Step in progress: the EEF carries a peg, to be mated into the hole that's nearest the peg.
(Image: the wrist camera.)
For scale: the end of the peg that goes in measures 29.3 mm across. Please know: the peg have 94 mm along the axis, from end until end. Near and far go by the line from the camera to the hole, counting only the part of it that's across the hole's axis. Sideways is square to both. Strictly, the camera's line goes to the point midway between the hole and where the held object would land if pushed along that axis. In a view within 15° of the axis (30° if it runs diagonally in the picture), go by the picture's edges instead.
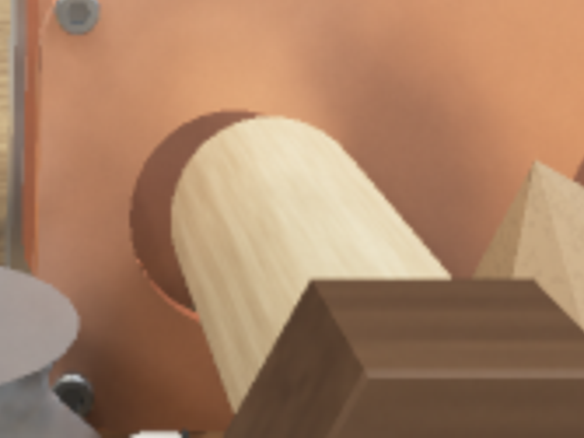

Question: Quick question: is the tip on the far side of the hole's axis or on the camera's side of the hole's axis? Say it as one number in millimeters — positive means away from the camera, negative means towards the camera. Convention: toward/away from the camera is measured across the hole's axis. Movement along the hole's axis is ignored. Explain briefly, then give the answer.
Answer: Tip at (271, 220), hole at (234, 217)
Gap along the axis ≈ 0.3 mm
Pushed straight in, it lands at (270, 219)
Its miss has a component of 20.3 px away from the camera
Scale that way ≈ 7.0 px/mm
Offset = 20.3 / 7.0 = 2.9 mm
Final answer: 2.9

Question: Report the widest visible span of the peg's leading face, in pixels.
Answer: 208 px

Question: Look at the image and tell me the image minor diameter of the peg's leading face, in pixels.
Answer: 198 px

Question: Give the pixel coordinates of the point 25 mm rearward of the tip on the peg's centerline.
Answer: (309, 286)

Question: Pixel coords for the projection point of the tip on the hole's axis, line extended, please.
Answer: (234, 218)
